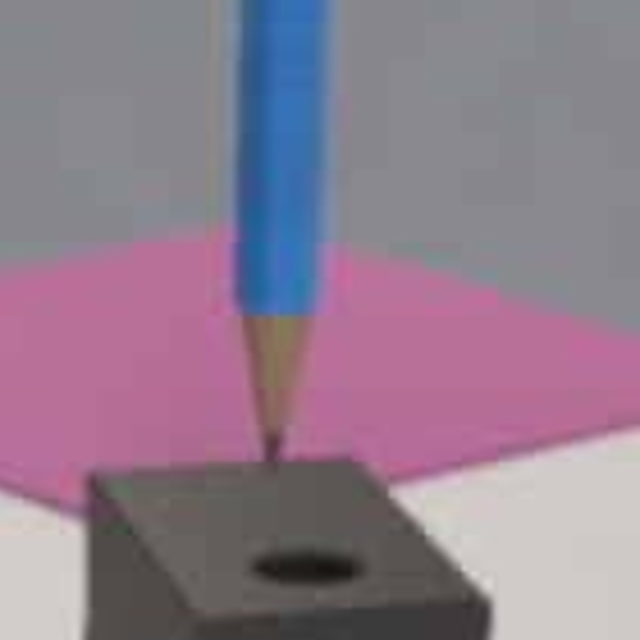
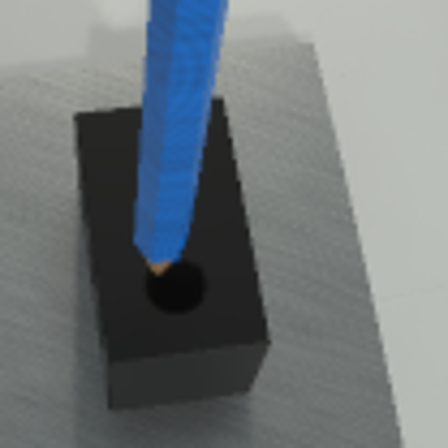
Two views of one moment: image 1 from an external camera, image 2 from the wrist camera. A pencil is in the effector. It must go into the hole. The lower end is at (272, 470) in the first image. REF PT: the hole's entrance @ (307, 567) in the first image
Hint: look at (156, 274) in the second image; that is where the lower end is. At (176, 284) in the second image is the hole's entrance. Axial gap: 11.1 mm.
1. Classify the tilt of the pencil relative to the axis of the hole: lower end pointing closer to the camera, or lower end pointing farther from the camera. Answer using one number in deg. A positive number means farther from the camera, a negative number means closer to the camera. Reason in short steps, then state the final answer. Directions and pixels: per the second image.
Lower end at (156, 274)
50 mm back along its center line: (170, 157)
If it were straight, that would be at (169, 153)
The difference has a component of 3.5 px closer to the camera
At about 6.4 px/mm, that's 3.5 / 6.4 = 0.5 mm
Its tail end leans asin(0.5 / 50) = 1° that way, so its lower end points farther from the camera
=> 1

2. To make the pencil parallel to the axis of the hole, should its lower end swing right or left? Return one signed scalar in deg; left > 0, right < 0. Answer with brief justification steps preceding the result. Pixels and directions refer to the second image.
Lower end at (156, 274)
50 mm back along its center line: (170, 157)
If it were straight, that would be at (169, 153)
The difference has a component of 2.1 px right
At about 7.1 px/mm, that's 2.1 / 7.1 = 0.3 mm
Its tail end leans asin(0.3 / 50) = 0° that way
=> 0

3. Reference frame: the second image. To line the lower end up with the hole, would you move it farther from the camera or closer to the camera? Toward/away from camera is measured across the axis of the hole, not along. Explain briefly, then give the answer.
The second image: lower end at (156, 274), hole at (176, 284)
The first image: lower end at (272, 470), hole at (307, 567)
Let g be the gap along the axis, d the offset away from the second image's camera, and s the offset to the right in the second image
s ≈ -3.8 mm
In the second image it looks 1.3 mm out along the axis: 0.33 g + 0.94 d + 0.02 s = 1.3
In the first image it looks 9.8 mm out along the axis: 0.95 g + 0.31 d = 9.8
Solving: g = 11.1 mm, d = -2.4 mm
=> Farther
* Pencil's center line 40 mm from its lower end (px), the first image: (282, 89)
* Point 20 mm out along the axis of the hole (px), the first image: (311, 381)
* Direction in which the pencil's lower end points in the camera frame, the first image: [-0.06, 0.96, 0.26]
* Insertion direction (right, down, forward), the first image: [-0.05, 0.97, 0.25]
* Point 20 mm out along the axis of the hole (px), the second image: (181, 246)
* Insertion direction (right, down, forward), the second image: [-0.01, 0.39, 0.92]
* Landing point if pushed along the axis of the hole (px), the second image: (154, 294)
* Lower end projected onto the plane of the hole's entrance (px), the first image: (269, 574)

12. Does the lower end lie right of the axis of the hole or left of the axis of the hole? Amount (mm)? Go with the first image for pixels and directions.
Left, 3.8 mm
